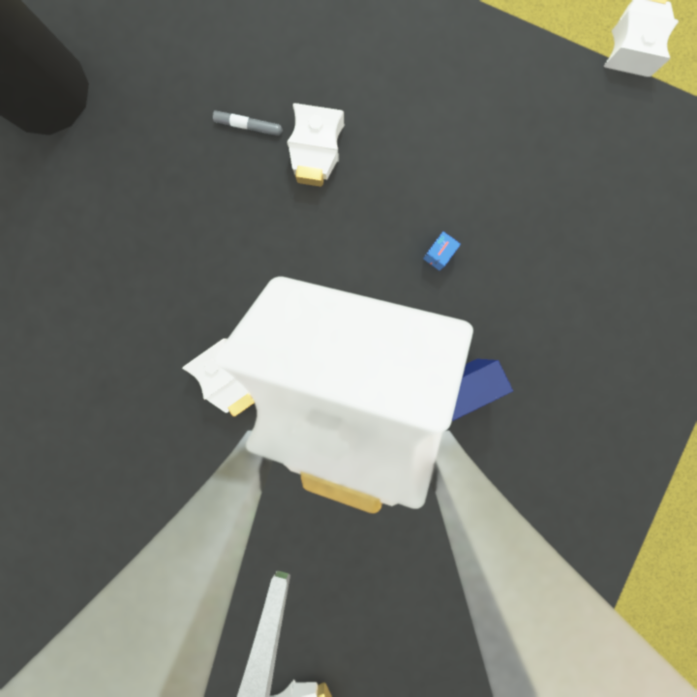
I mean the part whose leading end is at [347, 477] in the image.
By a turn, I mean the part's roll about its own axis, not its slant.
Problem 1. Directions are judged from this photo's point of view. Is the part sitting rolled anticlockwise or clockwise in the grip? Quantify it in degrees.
clockwise, 19.9°
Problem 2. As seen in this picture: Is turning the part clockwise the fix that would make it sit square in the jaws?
no
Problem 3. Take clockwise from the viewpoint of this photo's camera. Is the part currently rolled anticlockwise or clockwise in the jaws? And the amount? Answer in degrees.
clockwise, 19.9°
